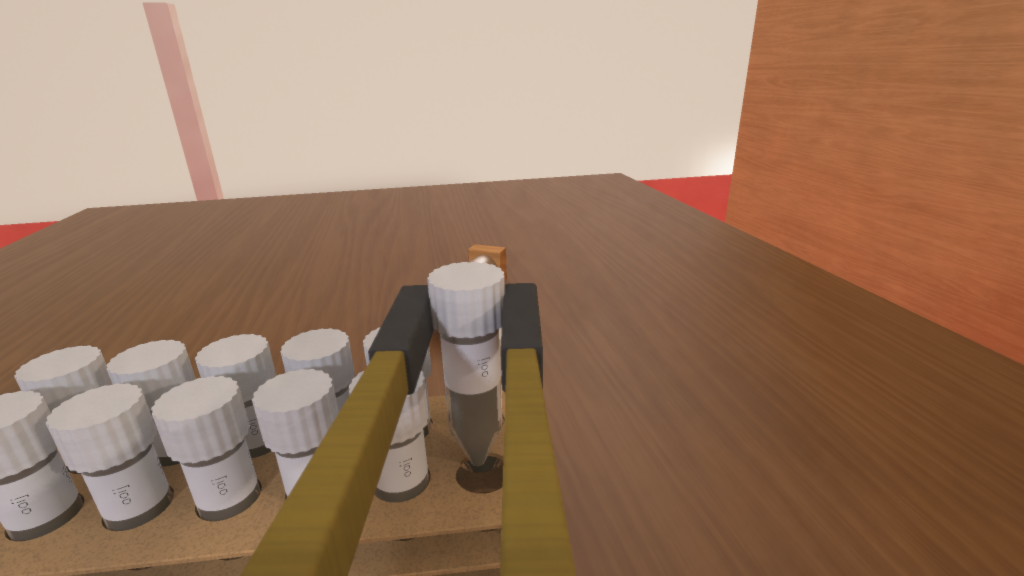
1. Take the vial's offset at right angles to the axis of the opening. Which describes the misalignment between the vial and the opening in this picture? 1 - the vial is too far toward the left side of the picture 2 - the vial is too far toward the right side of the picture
1
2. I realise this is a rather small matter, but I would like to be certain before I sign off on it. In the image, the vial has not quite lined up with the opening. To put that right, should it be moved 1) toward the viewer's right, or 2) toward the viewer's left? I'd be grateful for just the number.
1
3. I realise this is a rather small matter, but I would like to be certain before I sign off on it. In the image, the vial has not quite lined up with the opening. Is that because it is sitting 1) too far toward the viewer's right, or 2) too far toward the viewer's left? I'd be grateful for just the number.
2
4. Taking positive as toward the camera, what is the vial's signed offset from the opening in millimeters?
-4.9 mm
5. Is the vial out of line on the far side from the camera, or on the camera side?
On the far side from the camera, 4.9 mm.
